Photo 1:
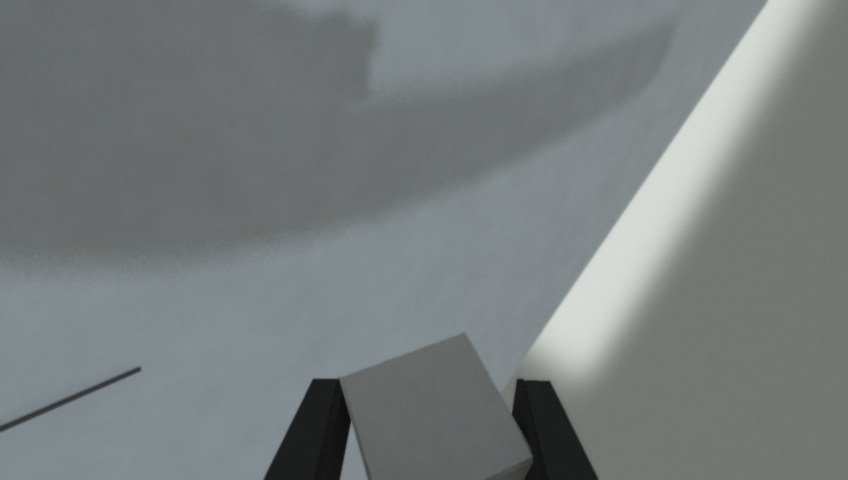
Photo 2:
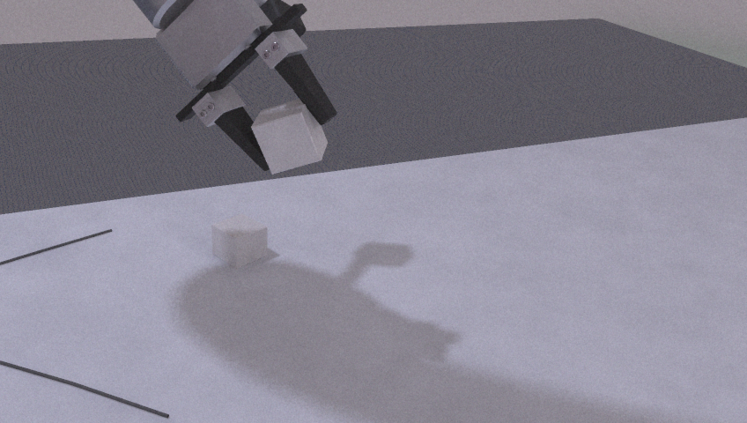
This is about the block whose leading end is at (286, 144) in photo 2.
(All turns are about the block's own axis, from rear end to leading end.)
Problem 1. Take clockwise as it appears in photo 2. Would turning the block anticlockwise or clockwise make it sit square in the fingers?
anticlockwise

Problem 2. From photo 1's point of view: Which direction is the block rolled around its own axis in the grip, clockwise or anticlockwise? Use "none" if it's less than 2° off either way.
anticlockwise

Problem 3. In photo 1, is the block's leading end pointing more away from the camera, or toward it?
away

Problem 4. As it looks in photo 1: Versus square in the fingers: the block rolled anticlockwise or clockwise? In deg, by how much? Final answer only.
anticlockwise, 22.9°
